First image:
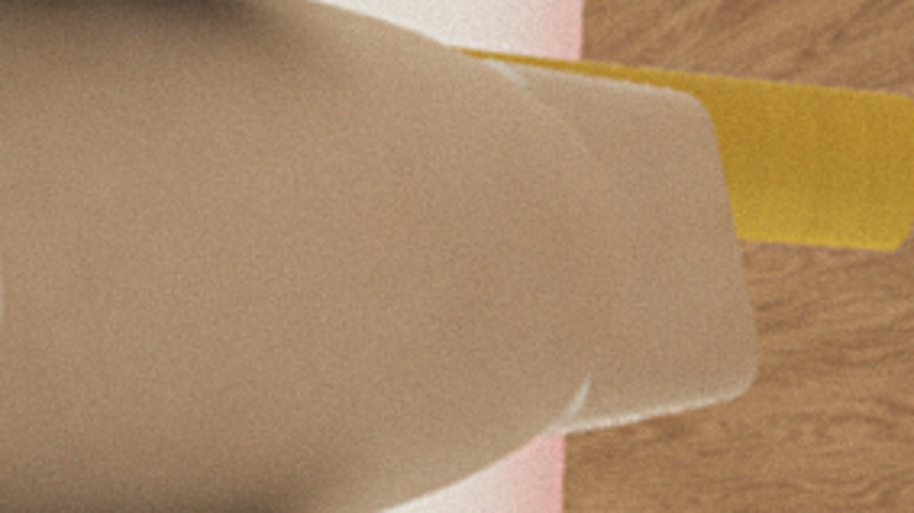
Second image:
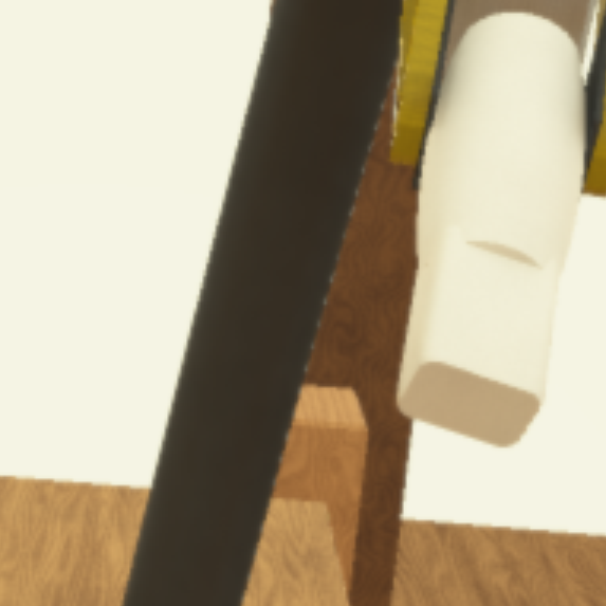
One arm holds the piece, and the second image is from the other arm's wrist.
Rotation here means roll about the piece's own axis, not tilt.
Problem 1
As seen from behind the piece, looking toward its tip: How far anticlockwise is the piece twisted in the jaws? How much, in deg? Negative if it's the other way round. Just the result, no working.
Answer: 12
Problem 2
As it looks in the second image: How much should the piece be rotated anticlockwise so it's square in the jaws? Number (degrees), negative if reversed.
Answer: 12
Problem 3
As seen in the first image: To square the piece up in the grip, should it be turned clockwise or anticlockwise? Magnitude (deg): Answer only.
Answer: 12° clockwise
